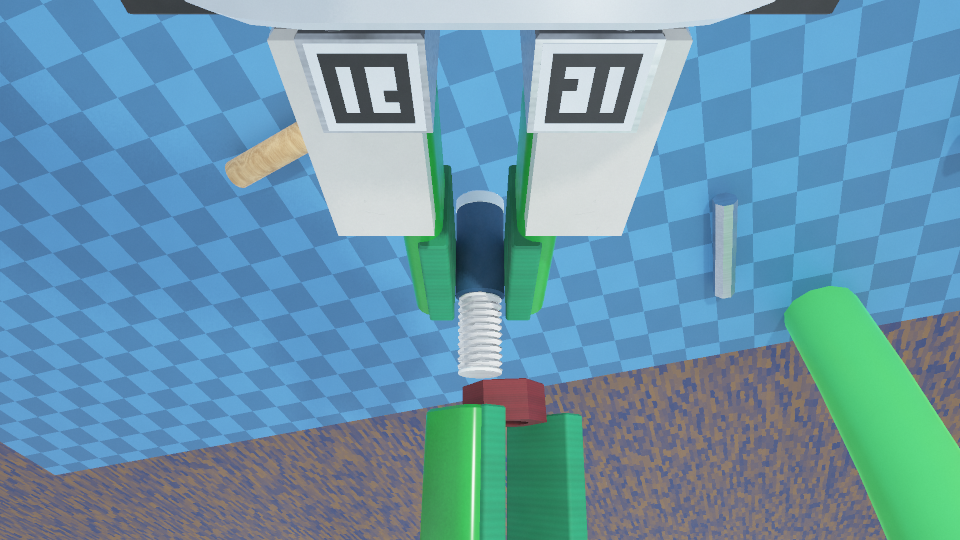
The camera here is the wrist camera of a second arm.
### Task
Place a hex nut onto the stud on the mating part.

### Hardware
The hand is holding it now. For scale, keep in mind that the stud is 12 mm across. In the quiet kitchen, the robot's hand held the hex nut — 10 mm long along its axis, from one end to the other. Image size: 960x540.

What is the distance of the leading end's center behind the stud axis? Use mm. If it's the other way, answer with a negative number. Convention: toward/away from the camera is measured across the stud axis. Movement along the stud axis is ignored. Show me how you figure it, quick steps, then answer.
Leading end at (503, 384), stud at (479, 374)
Gap along the axis ≈ 1.4 mm
Pushed straight on, it lands at (503, 379)
Its miss has a component of 5.6 px away from the viewer
Scale that way ≈ 0.72 px/mm
Offset = 5.6 / 0.72 = 7.8 mm
So: 7.8
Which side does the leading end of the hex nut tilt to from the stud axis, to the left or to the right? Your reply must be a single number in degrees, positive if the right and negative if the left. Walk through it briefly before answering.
Leading end at (503, 384)
10 mm back along its center line: (505, 422)
If it were straight, that would be at (503, 422)
The difference has a component of 1.4 px to the right
At about 3.78 px/mm, that's 1.4 / 3.78 = 0.4 mm
Its back end leans asin(0.4 / 10) = 2° that way, so its leading end points to the left
So: -2
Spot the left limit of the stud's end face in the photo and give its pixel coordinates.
(457, 374)
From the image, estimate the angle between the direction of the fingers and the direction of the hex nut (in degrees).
3
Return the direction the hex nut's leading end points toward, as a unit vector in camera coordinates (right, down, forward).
[-0.04, -0.93, 0.37]
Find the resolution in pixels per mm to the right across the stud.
3.9
